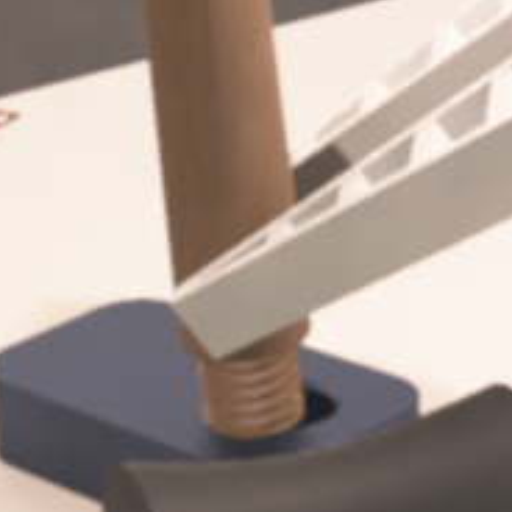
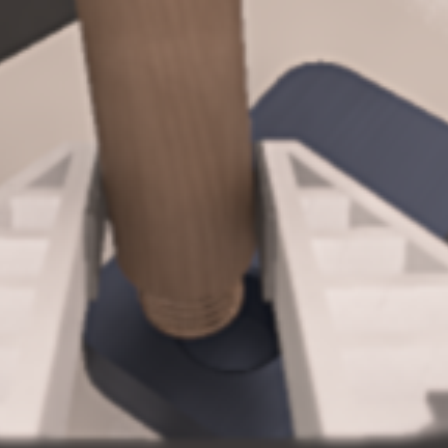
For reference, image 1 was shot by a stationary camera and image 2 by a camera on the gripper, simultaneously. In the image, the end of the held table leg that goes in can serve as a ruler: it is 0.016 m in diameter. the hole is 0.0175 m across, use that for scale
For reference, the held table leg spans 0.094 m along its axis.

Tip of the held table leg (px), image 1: (254, 417)
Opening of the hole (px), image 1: (281, 403)
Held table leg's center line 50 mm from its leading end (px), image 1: (220, 126)
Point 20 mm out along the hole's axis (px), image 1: (274, 288)
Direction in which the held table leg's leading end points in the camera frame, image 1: [0.18, 0.88, 0.45]
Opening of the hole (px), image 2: (232, 316)
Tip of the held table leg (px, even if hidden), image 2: (190, 295)
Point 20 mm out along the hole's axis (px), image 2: (238, 247)
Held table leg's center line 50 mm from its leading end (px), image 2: (167, 75)
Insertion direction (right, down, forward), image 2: [0.00, 0.67, 0.74]
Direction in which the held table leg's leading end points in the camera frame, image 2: [0.06, 0.70, 0.71]
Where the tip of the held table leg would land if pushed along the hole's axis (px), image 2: (190, 297)
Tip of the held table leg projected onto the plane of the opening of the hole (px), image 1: (255, 420)
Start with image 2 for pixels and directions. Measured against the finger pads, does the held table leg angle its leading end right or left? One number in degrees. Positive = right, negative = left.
4
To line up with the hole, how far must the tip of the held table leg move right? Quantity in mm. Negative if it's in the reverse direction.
7
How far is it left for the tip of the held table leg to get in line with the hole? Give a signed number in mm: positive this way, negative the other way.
-7
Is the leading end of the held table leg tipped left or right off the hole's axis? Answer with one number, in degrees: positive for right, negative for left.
4
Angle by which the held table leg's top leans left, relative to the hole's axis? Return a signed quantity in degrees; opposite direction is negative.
4
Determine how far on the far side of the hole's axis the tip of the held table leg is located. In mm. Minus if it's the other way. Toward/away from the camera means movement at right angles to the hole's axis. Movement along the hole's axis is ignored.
3
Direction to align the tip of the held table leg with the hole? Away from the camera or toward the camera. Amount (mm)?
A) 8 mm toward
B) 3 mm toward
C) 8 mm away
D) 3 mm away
B
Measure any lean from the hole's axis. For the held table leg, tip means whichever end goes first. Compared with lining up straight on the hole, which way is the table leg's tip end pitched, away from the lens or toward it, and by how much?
Toward the lens, 2°
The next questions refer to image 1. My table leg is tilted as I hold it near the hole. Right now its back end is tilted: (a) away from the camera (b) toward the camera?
b
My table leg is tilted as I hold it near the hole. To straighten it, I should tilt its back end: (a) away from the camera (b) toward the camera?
a
